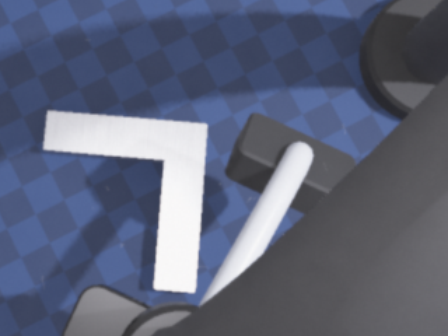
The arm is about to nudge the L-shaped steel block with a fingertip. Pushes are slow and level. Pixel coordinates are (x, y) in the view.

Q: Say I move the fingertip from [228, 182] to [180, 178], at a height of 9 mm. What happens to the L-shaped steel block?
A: It slides along with almost no turn.
